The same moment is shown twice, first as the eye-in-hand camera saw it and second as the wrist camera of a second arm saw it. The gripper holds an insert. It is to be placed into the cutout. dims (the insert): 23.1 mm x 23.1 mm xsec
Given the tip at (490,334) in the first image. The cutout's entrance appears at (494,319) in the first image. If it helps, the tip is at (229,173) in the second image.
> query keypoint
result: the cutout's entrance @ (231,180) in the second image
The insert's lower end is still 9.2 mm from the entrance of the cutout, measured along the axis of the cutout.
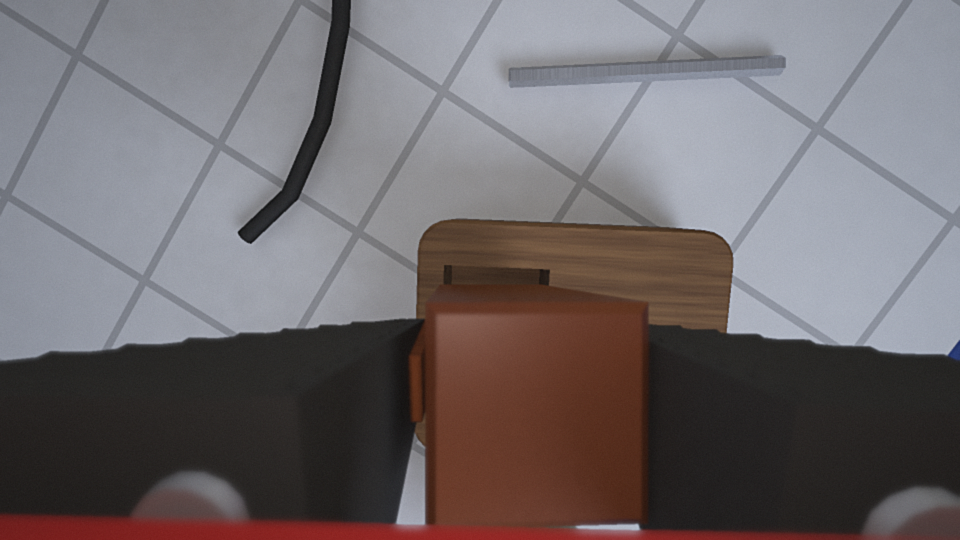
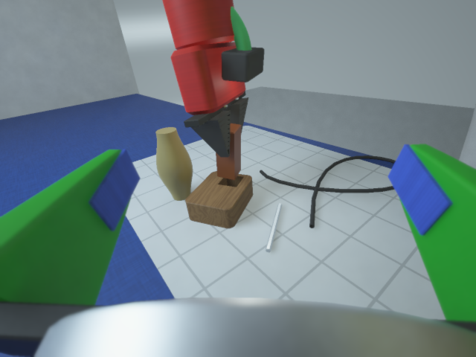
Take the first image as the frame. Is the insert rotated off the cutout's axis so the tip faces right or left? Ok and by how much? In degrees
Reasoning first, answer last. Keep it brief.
Tip at (490,334)
50 mm back along its center line: (521,385)
If it were straight, that would be at (487,429)
The difference has a component of 32.9 px right
At about 7.78 px/mm, that's 32.9 / 7.78 = 4.2 mm
Its back end leans asin(4.2 / 50) = 5° that way, so its tip points left
Final answer: 5 degrees left
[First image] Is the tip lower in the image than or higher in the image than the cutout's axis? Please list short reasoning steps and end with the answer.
Tip at (490,334), cutout at (494,319)
Gap along the axis ≈ 9.2 mm
Pushed straight in, it lands at (490,325)
Its miss has a component of 6.5 px toward the bottom of the picture
Scale that way ≈ 3.96 px/mm
Offset = 6.5 / 3.96 = 1.6 mm
Final answer: Lower
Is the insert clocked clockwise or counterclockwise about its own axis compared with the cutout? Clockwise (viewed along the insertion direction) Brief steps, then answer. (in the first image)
Across its tip, its midline runs from (445,335) to (535,334)
Matched to the cutout, that would run from (445,333) to (535,336)
So it's rolled about 2° counterclockwise
Final answer: Counterclockwise
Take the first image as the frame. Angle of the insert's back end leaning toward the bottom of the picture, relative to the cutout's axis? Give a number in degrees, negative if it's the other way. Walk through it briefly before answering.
Tip at (490,334)
50 mm back along its center line: (521,385)
If it were straight, that would be at (487,429)
The difference has a component of 42.5 px toward the top of the picture
At about 7.48 px/mm, that's 42.5 / 7.48 = 5.7 mm
Its back end leans asin(5.7 / 50) = 7° that way, so its tip points toward the bottom of the picture
Final answer: -7
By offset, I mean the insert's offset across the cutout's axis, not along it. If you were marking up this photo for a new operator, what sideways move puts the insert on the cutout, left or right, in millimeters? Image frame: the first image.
Right, 0.9 mm
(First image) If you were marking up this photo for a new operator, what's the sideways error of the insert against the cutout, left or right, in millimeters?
Left, 0.9 mm
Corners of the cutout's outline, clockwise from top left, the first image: (443,264), (549,269), (544,372), (440,367)
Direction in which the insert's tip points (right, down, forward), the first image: [-0.06, 0.00, 1.00]
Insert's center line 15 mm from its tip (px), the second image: (229,163)
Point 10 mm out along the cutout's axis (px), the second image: (230,173)
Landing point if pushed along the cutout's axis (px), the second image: (230,180)
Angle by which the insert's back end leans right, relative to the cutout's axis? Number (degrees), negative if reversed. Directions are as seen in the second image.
4
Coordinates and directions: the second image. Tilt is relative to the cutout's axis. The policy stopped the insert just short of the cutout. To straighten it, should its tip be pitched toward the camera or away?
Its tip should be pitched toward the camera.
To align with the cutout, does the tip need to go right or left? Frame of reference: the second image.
Right
